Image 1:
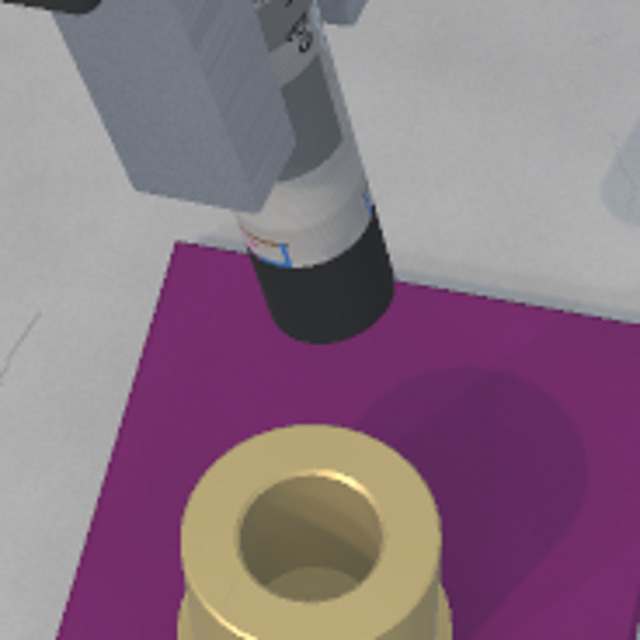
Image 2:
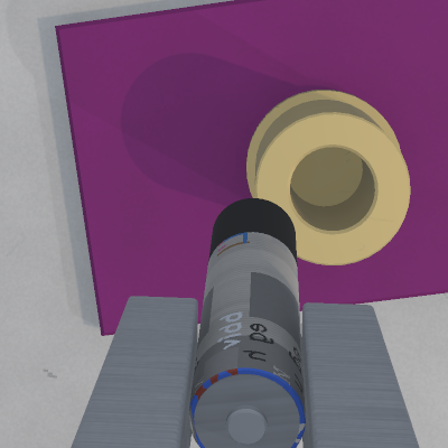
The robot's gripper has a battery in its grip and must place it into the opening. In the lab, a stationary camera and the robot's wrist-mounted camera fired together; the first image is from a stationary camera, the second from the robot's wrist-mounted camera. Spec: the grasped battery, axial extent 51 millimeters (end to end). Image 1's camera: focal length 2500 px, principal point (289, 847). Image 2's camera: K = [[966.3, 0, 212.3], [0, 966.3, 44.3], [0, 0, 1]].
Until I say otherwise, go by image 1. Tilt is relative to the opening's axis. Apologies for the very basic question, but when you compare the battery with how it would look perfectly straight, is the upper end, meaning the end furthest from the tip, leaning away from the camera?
Yes

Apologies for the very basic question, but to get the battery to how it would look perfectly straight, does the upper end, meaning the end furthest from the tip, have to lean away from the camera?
No

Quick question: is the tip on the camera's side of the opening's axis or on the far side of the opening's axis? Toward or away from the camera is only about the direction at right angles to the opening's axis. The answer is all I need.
Far side

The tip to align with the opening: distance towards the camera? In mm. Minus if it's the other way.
+15

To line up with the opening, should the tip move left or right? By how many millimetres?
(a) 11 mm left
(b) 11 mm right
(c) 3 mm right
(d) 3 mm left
d

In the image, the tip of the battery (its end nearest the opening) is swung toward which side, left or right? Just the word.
right

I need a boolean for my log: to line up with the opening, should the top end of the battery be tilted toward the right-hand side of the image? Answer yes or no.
yes

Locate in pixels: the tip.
(332, 294)

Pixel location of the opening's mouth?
(310, 535)

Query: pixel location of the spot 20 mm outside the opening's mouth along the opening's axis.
(307, 445)

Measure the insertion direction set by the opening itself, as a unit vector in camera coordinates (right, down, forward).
[0.03, 0.38, 0.93]

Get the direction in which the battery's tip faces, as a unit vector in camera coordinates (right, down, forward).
[0.22, 0.45, 0.87]

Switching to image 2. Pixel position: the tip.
(253, 235)

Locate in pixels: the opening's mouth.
(332, 189)

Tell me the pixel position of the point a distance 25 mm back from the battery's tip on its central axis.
(250, 312)

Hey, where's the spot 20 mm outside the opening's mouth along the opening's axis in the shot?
(341, 212)

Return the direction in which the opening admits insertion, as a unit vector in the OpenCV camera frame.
[0.05, -0.05, 1.00]

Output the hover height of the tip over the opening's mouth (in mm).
26

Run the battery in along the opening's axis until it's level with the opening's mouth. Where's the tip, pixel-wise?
(254, 203)

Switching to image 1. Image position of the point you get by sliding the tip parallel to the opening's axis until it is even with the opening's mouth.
(334, 421)

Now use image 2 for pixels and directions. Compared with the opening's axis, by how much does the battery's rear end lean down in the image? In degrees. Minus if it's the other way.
+12
